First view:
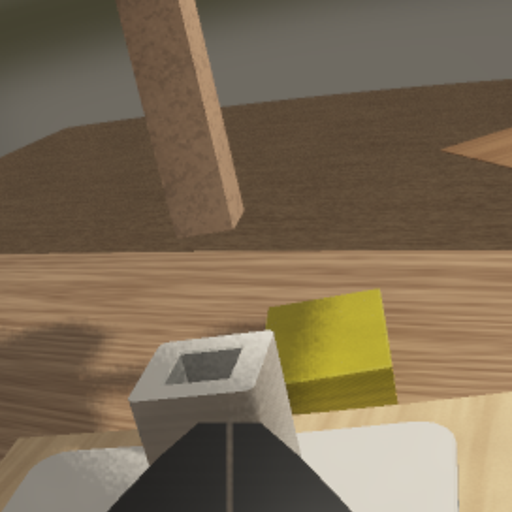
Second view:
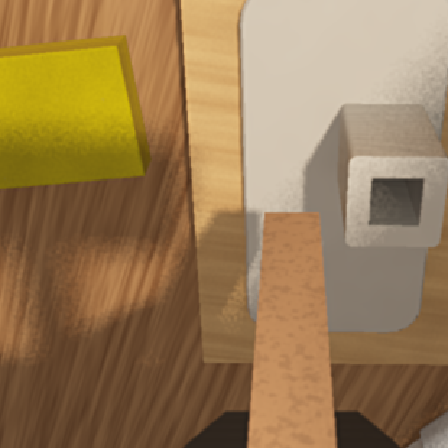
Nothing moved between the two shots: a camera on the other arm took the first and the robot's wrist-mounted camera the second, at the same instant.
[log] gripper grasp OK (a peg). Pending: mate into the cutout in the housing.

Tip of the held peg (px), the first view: (210, 224)
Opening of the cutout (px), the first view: (203, 364)
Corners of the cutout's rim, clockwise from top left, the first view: (179, 352), (241, 345), (228, 377), (162, 384)
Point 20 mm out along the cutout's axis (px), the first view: (177, 269)
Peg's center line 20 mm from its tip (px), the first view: (188, 133)
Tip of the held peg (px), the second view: (292, 236)
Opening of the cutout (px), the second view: (396, 203)
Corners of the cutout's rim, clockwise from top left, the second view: (372, 178), (424, 179), (419, 226), (368, 226)
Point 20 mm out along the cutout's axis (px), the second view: (406, 239)
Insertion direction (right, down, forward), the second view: [0.00, -0.53, 0.85]
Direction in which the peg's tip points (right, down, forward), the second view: [0.00, -0.53, 0.85]
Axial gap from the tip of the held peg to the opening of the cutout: 19.6 mm
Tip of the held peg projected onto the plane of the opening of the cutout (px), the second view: (292, 201)
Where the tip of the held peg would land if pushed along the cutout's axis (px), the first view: (231, 308)
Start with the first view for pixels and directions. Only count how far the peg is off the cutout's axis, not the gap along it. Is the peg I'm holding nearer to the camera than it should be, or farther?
It's farther than it should be.
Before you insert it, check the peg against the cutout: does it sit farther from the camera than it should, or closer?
Farther
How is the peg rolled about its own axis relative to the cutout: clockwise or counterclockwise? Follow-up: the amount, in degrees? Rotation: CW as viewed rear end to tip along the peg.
Counterclockwise, 1 deg
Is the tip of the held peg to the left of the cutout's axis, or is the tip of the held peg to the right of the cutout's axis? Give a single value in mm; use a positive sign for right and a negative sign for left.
8.5
